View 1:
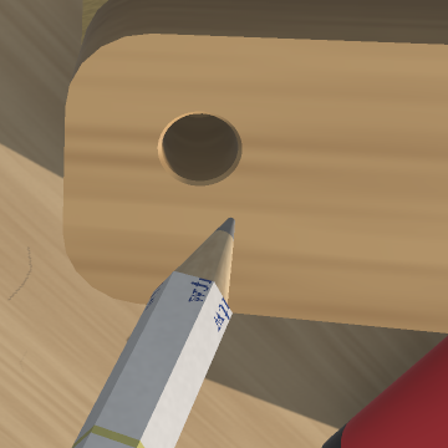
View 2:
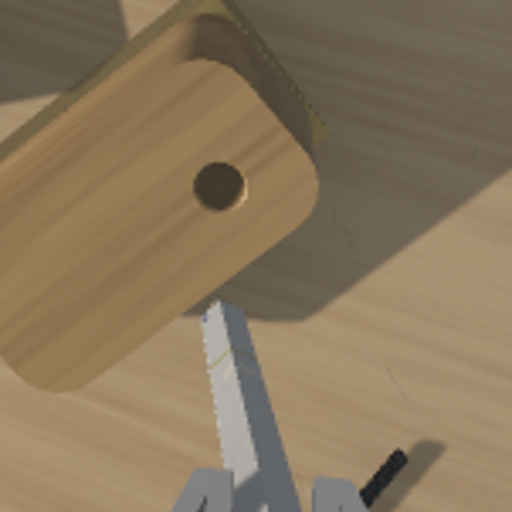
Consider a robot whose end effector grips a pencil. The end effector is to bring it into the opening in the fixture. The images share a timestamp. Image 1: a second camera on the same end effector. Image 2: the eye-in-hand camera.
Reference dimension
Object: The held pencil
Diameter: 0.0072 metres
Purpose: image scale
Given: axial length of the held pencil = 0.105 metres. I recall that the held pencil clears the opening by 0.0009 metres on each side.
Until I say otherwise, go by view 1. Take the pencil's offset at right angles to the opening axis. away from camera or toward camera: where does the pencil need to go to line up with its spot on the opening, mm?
away from camera, 3 mm
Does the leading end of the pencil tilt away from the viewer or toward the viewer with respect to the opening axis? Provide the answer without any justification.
Toward
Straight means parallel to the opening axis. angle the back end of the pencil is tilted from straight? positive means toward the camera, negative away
-9°
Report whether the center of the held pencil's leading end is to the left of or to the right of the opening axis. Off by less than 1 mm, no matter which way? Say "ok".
Right
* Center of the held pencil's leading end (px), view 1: [231, 220]
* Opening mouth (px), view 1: [199, 149]
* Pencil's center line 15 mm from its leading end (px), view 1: [183, 319]
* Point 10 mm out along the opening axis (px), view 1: [199, 185]
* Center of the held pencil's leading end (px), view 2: [217, 299]
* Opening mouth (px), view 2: [220, 187]
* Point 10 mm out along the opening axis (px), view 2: [219, 219]
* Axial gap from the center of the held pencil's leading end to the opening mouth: 24 mm
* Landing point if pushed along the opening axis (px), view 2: [221, 210]
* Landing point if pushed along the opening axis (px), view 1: [224, 124]
